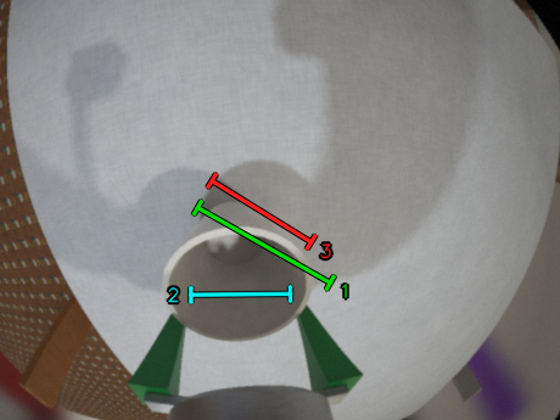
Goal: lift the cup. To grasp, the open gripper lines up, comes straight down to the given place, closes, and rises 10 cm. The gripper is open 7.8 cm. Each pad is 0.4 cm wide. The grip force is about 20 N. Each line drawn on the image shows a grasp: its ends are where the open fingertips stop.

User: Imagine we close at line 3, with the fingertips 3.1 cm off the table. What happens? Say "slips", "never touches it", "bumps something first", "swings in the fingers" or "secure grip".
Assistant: slips
